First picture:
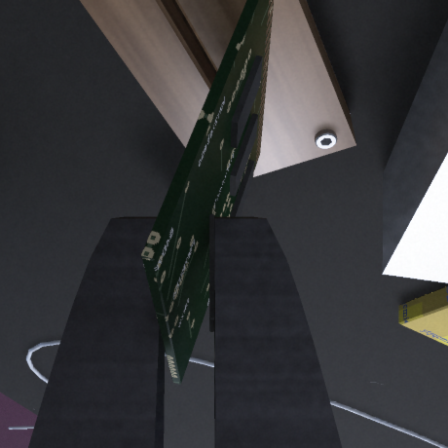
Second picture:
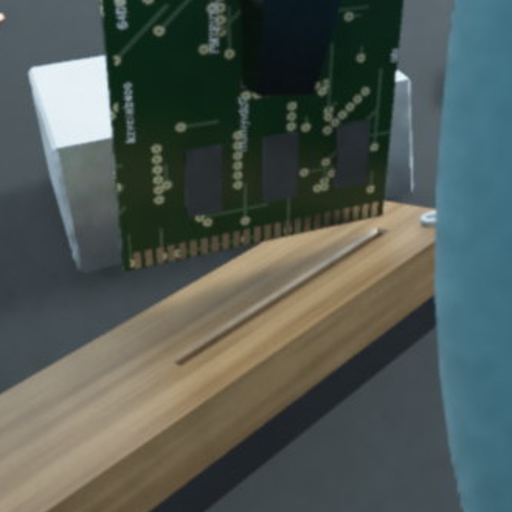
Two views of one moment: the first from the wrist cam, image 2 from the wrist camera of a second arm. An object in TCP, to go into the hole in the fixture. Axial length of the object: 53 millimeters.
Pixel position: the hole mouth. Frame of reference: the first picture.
(198, 53)
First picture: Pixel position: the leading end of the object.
(263, 70)
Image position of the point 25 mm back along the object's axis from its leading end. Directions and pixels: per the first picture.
(223, 180)
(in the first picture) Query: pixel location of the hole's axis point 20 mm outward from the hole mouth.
(198, 129)
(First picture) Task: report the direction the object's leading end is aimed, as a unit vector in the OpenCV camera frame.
[0.31, -0.84, 0.45]
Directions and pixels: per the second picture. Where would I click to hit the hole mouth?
(289, 289)
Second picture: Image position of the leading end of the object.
(259, 240)
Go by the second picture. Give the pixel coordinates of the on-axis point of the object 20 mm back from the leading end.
(260, 152)
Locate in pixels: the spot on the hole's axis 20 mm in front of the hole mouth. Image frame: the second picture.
(266, 187)
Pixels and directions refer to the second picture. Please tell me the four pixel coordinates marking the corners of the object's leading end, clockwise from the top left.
(125, 266), (376, 212), (380, 217), (127, 272)
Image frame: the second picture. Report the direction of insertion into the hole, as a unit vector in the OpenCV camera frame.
[0.16, 0.93, 0.33]
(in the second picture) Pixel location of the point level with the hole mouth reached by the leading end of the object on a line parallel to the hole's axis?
(266, 268)
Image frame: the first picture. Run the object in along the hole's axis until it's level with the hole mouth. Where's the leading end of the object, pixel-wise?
(261, 50)
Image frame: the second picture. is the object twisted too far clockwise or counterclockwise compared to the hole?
clockwise
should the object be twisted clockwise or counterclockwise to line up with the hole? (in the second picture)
counterclockwise
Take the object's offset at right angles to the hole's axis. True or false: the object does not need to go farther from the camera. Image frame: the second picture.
True
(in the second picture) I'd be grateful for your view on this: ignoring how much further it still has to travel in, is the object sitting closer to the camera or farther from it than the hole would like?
farther
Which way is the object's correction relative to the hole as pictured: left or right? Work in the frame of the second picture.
Right
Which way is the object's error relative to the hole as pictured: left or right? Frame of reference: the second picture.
Left
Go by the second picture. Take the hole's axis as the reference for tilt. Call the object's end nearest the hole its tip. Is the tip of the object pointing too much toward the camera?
No
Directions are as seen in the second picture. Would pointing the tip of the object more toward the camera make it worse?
No
